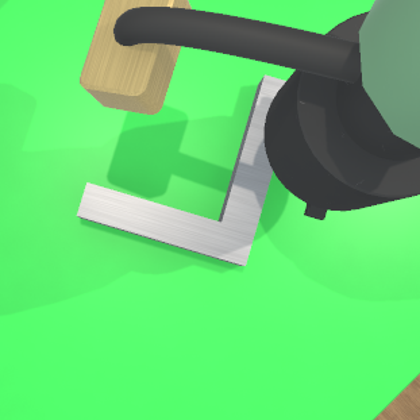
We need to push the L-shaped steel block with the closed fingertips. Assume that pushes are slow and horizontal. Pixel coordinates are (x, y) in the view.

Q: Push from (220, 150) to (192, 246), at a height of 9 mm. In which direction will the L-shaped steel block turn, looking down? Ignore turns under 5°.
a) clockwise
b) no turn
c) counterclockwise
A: b
